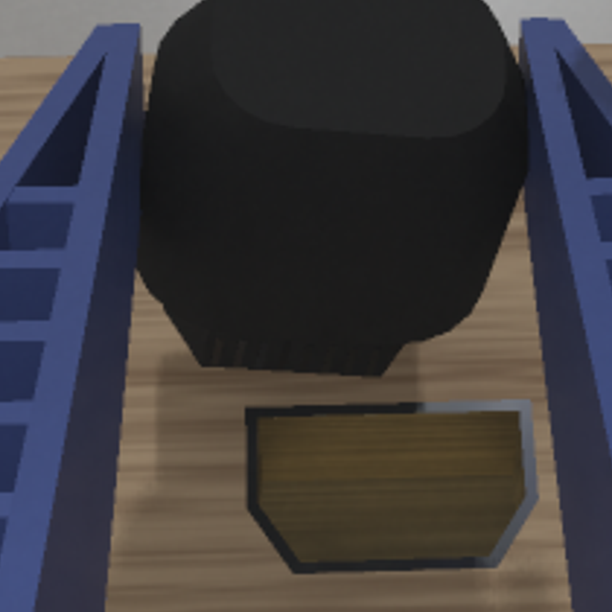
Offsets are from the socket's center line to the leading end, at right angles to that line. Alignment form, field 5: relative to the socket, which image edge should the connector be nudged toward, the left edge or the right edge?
Right edge

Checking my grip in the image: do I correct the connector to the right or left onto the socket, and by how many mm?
Right, 6.6 mm

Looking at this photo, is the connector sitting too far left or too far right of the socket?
It's sitting too far left.

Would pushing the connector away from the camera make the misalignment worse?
Yes

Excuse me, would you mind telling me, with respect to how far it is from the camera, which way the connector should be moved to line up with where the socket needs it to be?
Nearer the camera

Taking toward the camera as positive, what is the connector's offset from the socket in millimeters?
-11.4 mm

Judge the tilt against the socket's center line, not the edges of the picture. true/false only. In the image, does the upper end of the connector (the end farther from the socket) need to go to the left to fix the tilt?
true

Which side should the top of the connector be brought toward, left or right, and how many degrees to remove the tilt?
Left, 9°
